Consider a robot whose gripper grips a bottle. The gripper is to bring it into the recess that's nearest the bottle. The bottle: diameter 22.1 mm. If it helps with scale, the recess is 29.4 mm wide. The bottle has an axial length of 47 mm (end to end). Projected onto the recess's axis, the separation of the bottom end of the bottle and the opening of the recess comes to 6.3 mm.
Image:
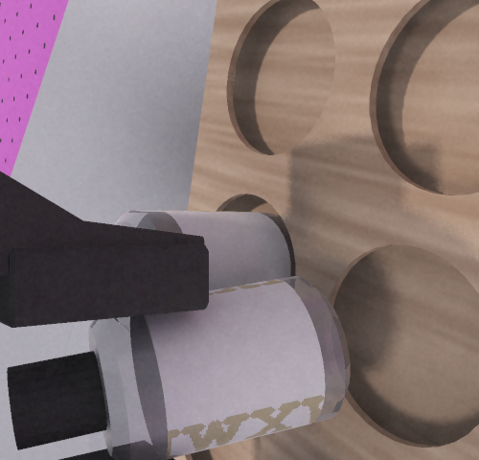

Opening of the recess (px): [399, 343]
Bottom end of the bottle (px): [318, 343]
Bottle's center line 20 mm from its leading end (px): [197, 369]
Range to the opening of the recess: 9.4 cm
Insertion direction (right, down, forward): [0.84, 0.00, 0.54]
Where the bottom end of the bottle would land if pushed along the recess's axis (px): [345, 339]
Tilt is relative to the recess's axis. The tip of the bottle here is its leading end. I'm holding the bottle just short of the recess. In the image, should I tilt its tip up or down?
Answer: Down
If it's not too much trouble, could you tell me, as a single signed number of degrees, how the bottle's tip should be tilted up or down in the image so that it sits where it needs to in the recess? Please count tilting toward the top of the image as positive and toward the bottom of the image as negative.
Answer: -3°
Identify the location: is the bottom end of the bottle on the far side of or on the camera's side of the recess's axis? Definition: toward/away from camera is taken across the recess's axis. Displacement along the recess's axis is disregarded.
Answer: Far side
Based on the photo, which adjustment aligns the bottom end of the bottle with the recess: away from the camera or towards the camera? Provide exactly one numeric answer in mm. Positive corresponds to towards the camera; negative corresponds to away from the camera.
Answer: +10
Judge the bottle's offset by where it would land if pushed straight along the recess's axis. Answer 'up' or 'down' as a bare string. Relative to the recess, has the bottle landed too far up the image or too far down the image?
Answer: up
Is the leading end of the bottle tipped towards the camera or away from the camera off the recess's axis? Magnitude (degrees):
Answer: 20° towards
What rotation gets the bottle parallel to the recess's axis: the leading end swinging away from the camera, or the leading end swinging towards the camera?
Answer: Away
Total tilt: 20°
